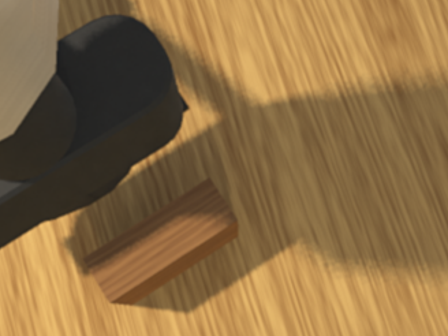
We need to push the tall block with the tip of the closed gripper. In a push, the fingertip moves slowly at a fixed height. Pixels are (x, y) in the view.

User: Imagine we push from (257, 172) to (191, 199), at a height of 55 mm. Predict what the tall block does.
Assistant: It slides, and turns counterclockwise by about 5° (seen from above).
